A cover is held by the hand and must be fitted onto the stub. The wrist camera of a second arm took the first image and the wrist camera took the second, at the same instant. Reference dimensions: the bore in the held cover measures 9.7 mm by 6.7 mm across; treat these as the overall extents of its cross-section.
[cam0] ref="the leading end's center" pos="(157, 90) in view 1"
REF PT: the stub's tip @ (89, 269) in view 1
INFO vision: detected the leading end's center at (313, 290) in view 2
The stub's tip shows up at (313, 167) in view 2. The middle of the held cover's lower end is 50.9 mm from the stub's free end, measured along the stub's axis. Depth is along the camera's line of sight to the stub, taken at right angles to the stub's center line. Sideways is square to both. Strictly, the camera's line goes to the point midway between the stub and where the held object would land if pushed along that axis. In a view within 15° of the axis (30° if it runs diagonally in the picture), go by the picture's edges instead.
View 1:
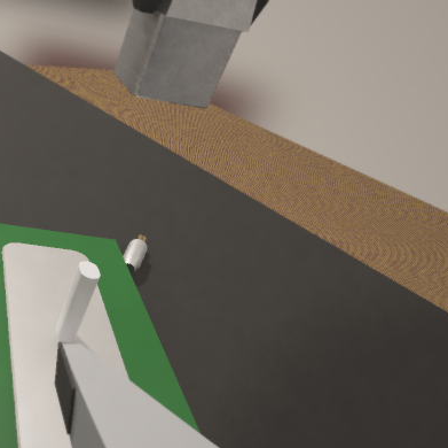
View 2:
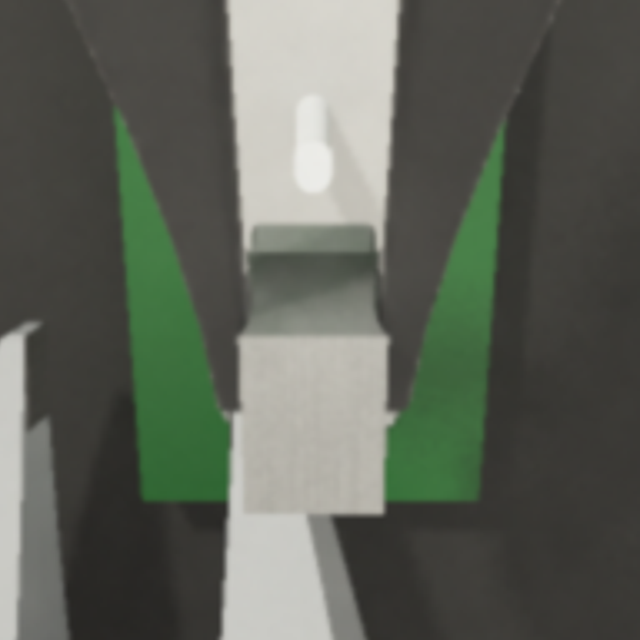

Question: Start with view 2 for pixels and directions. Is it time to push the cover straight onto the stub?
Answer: Yes. It's lined up and straight, so guide it straight on.
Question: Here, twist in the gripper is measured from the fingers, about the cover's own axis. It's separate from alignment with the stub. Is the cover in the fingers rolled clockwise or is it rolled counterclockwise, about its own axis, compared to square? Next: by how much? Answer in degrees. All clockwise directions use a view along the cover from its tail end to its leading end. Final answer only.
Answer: 0.0 degrees
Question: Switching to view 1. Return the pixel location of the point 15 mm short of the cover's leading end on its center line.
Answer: (185, 14)
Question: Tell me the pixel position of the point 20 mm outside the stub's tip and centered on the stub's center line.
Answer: (112, 209)
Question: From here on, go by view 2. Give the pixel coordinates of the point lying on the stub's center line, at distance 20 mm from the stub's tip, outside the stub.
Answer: (313, 210)
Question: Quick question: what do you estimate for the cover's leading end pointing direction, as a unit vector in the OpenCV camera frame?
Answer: [0.00, -0.52, 0.85]
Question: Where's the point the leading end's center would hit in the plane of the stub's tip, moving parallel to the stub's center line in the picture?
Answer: (313, 167)
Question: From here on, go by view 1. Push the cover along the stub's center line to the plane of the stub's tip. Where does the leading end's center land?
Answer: (89, 269)
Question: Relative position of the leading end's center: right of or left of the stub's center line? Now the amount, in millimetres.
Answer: 0 mm
